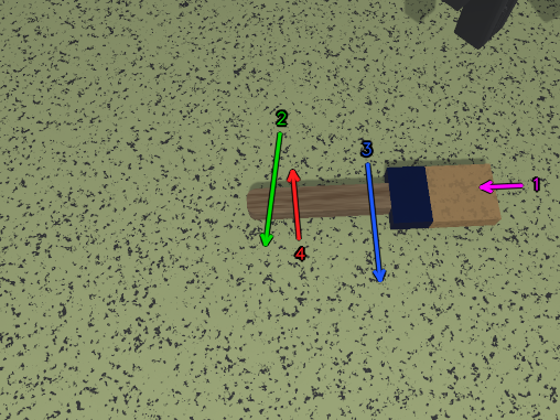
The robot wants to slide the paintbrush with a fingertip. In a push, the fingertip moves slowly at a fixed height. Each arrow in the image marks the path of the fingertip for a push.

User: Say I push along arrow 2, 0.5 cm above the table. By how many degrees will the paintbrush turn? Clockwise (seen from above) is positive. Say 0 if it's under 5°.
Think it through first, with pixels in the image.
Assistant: The push goes from (280, 133) to (265, 244).
In the image, it goes mostly down.
The center of mass is at (391, 198).
The push's line passes left of the center of mass.
Pushing down, left of the center of mass, turns it counterclockwise.
Answer: -23
